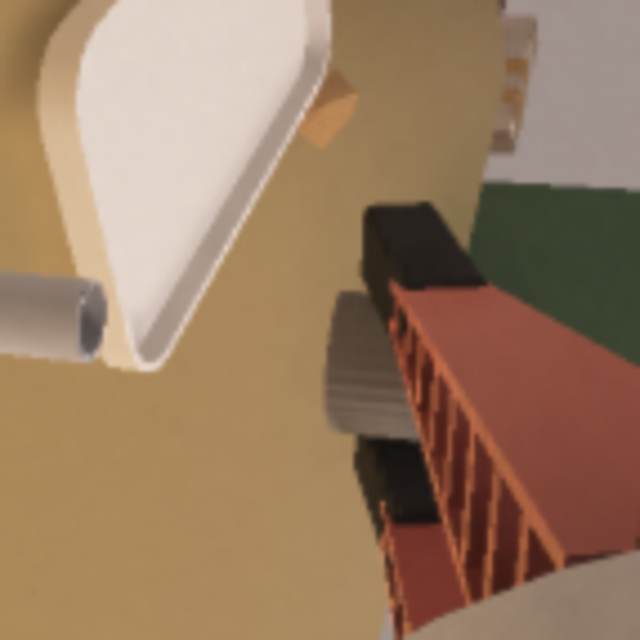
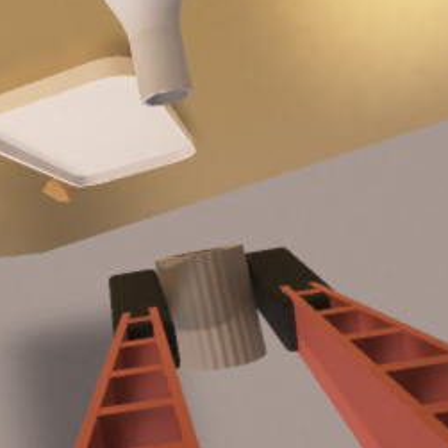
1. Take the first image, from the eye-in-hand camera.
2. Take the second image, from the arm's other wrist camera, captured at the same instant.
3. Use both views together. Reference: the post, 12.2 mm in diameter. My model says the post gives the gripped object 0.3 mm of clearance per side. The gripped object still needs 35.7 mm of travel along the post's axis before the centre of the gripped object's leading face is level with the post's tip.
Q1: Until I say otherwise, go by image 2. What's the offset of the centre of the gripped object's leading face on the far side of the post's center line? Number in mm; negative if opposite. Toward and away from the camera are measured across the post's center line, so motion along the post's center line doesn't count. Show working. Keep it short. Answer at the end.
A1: Image 2: leading end at (198, 252), post at (167, 98)
Image 1: leading end at (336, 361), post at (93, 321)
Let g be the gap along the axis, d the offset away from image 2's camera, and s the offset to the right in image 2
s ≈ 0.0 mm
In image 2 it looks 33.4 mm out along the axis: 0.96 g + 0.28 d = 33.4
In image 1 it looks 1.8 mm across the axis (down is positive): -0.55 d - 0.84 s = 1.8
Solving: g = 35.7 mm, d = -3.3 mm
Answer: -3.3

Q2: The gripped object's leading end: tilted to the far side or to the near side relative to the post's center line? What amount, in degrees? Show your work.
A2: If it were straight, the gripped object would be seen about 90° from end-on
It's seen about 92° from end-on
Its tail end leans 92 - 90 = 2° to the far side, so its leading end points to the near side
Answer: near side, 2°
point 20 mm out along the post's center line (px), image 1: (228, 336)
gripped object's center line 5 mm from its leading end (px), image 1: (375, 364)
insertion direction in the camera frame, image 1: [-0.93, -0.10, 0.35]
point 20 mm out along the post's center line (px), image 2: (184, 182)
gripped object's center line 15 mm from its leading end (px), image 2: (213, 323)
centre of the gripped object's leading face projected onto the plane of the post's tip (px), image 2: (166, 94)
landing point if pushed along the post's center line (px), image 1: (85, 333)

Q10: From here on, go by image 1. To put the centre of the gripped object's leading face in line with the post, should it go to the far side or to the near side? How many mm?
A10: far side, 2.7 mm

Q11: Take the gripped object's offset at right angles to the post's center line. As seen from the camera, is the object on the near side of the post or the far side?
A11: near

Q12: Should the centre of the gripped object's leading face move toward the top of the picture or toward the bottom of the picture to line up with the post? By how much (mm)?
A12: up, 1.8 mm

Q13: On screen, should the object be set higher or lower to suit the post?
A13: higher
